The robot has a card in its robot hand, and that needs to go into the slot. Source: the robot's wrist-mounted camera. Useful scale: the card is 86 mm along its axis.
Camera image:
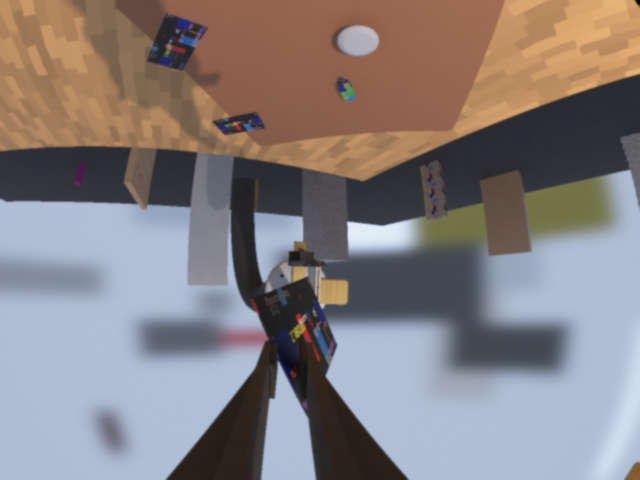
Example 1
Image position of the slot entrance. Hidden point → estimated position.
(317, 304)

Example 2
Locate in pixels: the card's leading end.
(322, 311)

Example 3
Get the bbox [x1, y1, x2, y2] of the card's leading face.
[307, 277, 336, 343]

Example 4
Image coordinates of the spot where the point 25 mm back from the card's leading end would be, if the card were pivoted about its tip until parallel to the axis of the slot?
(331, 318)

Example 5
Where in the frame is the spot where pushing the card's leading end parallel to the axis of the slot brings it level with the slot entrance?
(318, 308)

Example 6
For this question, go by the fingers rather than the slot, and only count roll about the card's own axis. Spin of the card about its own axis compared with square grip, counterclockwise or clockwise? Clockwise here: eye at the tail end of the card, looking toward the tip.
Counterclockwise

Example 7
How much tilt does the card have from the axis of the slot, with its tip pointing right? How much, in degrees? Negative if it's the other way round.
23

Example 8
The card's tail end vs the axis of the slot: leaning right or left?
Left

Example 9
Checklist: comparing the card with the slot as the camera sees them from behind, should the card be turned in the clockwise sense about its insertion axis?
Yes

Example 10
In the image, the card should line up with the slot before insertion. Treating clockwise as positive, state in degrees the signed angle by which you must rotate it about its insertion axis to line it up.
+25°

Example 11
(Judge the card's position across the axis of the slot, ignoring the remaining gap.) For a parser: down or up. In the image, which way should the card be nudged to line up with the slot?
up

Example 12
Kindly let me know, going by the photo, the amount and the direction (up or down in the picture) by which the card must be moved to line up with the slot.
Up, 3 mm

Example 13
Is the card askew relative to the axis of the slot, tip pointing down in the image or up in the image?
Up
